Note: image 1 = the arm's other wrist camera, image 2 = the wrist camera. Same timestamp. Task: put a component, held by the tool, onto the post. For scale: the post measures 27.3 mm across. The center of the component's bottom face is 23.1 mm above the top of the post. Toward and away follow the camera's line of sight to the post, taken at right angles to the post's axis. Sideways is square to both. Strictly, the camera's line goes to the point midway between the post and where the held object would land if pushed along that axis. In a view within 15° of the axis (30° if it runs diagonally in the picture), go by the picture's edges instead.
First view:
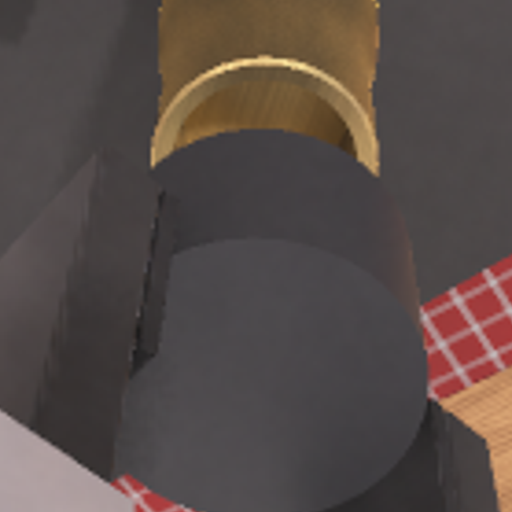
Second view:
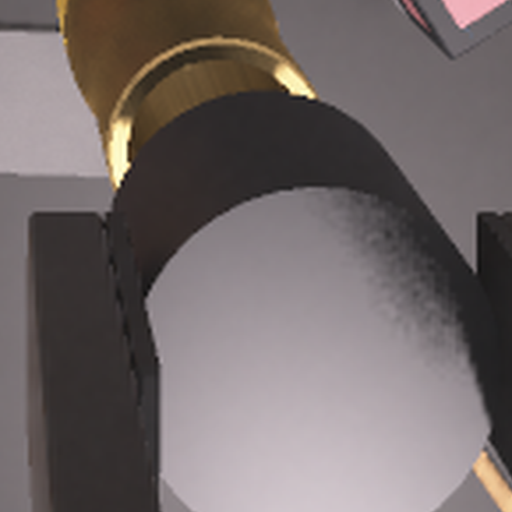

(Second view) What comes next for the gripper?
It's lined up and straight, so push it straight on.
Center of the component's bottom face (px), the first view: [258, 266]
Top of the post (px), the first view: [263, 168]
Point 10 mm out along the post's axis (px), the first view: [262, 207]
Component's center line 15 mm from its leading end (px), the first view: [256, 344]
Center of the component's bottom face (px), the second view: [261, 243]
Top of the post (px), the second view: [220, 151]
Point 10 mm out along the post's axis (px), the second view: [236, 188]
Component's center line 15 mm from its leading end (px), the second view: [295, 323]
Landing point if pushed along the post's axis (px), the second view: [220, 149]
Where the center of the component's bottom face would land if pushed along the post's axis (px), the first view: [262, 169]
